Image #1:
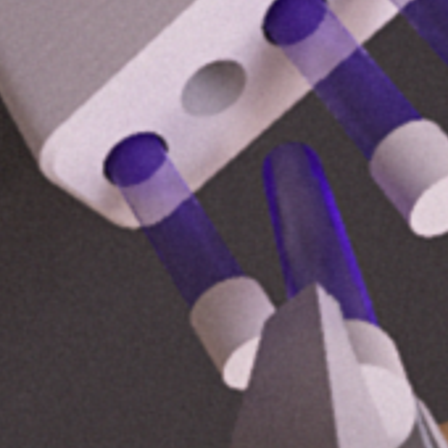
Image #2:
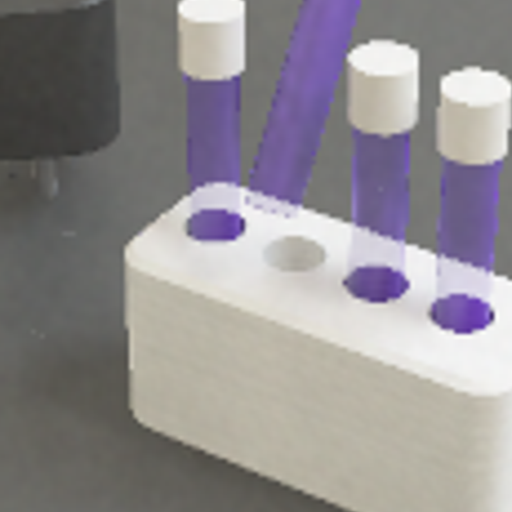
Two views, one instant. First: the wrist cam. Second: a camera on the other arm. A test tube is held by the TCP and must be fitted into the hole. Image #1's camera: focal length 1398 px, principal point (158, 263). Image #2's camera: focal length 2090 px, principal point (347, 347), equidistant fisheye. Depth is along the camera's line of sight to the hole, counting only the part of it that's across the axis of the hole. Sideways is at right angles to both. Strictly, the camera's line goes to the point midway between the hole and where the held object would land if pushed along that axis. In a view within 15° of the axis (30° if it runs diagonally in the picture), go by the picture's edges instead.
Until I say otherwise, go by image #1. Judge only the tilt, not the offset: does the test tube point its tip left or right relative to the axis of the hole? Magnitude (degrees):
right, 7°

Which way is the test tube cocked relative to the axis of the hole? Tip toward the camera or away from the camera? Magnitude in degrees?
away, 34°

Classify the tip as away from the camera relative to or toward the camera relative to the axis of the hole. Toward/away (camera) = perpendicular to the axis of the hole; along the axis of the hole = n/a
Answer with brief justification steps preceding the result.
Image #1: tip at (291, 169), hole at (213, 88)
Image #2: tip at (270, 211), hole at (294, 254)
Let g be the gap along the axis, d the offset away from image #1's camera, and s the offset to the right in image #1
s ≈ 2.3 mm
In image #1 it looks 15.7 mm out along the axis: 0.74 g + 0.68 d - 0.01 s = 15.7
In image #2 it looks 6.5 mm out along the axis: 0.83 g - 0.43 d - 0.37 s = 6.5
Solving: g = 13.3 mm, d = 8.6 mm
So: away
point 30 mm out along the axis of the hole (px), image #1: (312, 227)
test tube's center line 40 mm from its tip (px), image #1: (321, 278)
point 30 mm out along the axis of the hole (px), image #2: (295, 93)
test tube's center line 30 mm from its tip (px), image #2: (324, 25)
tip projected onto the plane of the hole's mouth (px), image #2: (270, 282)
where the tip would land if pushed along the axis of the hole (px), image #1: (249, 111)

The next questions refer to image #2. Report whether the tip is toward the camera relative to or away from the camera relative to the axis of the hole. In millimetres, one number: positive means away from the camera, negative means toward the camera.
-8.0

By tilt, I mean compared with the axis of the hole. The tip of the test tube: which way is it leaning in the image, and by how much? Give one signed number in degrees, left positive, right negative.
16°
